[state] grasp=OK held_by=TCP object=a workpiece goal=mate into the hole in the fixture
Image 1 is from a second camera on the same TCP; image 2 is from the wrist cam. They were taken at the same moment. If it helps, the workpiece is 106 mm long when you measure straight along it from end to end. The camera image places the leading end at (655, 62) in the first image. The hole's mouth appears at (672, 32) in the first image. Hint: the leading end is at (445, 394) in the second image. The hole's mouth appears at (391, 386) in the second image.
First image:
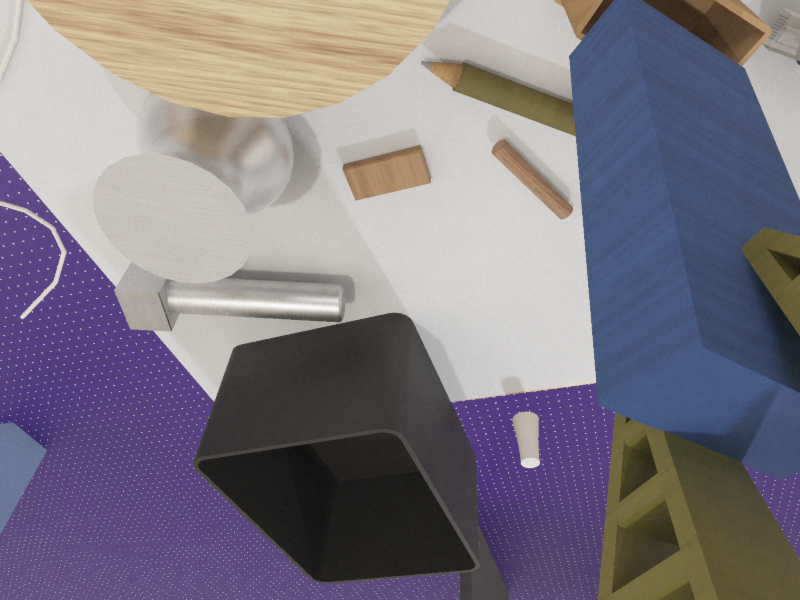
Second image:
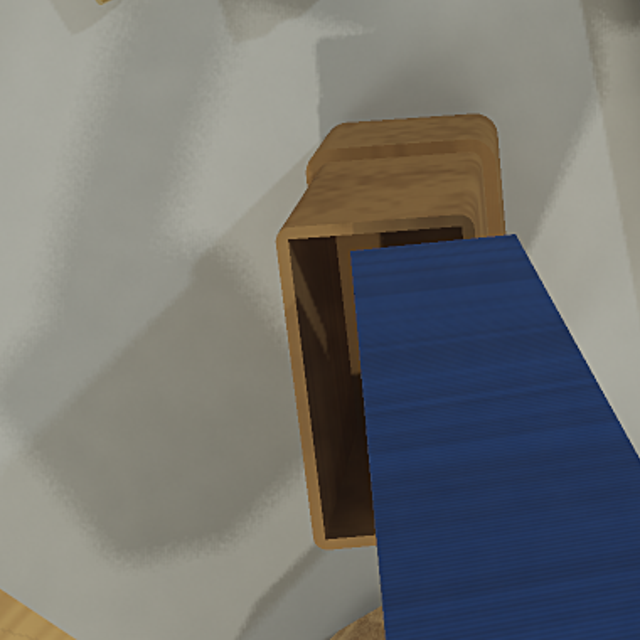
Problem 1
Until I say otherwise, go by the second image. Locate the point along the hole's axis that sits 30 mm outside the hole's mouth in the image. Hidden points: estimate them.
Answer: (363, 502)

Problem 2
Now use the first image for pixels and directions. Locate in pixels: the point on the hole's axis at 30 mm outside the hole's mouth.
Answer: (708, 81)

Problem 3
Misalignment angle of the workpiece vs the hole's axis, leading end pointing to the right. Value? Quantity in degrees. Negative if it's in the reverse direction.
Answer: 4

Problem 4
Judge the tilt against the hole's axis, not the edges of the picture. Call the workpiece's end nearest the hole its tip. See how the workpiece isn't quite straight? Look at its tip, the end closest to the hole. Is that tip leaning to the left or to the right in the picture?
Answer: Right

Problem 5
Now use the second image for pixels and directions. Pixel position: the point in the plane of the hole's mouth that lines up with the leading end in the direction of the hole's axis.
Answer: (446, 383)

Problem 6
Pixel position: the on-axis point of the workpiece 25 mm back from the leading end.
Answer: (468, 486)

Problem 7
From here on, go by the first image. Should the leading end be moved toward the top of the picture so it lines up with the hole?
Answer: Yes

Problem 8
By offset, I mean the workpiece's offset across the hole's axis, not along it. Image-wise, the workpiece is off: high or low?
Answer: Low

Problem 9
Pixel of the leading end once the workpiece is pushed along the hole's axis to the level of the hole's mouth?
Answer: (652, 56)

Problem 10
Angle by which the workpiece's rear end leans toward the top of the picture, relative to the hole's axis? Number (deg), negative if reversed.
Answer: -8

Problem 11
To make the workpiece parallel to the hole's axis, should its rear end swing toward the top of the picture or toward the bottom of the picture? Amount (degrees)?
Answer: 8° up

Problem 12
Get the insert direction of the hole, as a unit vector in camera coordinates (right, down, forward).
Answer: [0.06, -0.68, 0.73]

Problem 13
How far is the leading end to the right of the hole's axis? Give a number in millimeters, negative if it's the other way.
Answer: -3.3

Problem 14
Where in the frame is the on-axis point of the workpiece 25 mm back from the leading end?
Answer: (669, 117)

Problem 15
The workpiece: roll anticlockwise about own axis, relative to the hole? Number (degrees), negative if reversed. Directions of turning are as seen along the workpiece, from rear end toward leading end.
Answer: -1

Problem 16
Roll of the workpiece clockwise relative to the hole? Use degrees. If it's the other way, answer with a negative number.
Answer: 1
